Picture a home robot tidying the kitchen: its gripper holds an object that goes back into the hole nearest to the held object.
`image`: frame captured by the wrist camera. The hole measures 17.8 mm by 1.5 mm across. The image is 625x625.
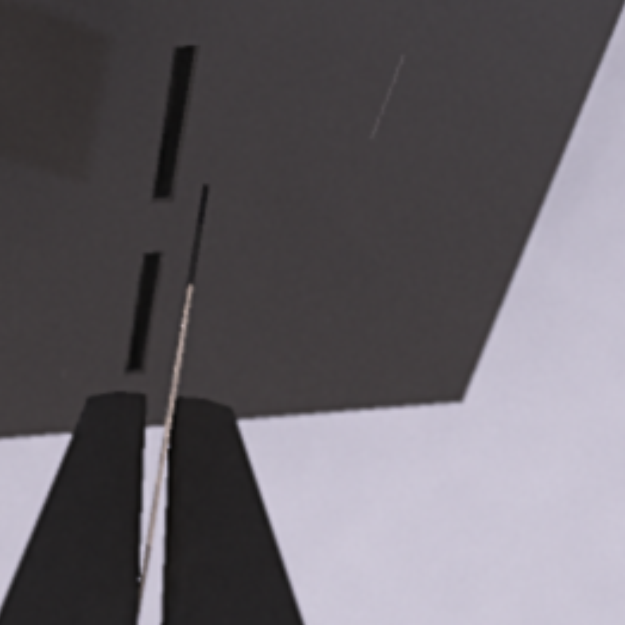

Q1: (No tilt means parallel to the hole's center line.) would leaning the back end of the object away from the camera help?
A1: yes
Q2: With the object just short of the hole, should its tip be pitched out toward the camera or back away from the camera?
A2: Out toward the camera
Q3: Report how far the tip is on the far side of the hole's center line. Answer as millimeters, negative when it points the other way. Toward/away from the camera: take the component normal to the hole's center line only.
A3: 3
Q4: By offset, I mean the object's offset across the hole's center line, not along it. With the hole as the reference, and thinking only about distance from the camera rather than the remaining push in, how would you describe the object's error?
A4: Further from the camera than the target
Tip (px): (193, 259)
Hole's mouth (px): (173, 128)
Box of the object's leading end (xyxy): [179, 186, 209, 326]
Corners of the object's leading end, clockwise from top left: (202, 186), (209, 187), (185, 326), (179, 325)
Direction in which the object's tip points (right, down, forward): [0.16, -0.80, 0.58]
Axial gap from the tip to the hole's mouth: 11 mm
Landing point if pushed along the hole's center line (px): (170, 150)
